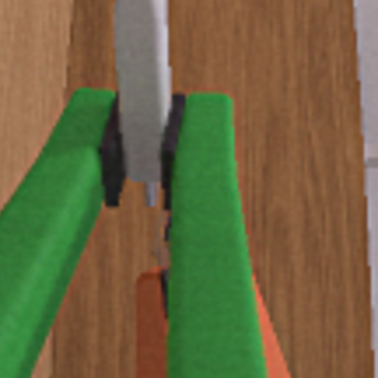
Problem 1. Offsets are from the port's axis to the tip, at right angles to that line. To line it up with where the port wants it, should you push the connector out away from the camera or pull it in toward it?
Push out

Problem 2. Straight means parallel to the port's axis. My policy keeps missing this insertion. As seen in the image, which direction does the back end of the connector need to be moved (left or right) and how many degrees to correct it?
Left, 14 degrees

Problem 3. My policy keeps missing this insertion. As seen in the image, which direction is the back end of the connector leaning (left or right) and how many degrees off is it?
Right, 14 degrees

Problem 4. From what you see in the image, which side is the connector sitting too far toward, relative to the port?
The left
